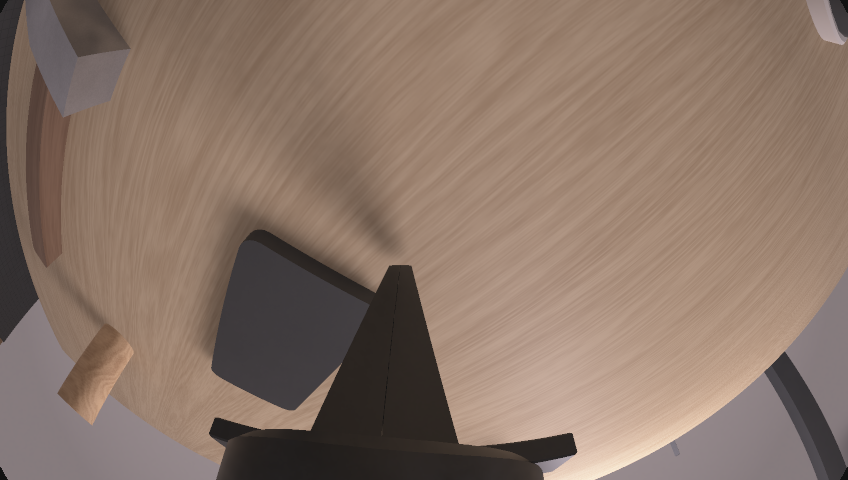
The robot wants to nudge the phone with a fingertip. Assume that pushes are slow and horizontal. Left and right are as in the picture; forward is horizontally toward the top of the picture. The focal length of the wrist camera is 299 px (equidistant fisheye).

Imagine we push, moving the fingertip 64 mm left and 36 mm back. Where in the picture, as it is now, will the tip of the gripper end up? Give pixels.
(281, 321)

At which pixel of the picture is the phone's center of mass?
(274, 348)

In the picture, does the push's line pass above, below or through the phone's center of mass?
Above it

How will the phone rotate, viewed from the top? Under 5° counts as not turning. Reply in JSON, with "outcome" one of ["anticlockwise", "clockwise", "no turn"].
{"outcome": "anticlockwise"}

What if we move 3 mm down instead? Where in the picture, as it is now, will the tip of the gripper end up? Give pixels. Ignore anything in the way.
(401, 265)
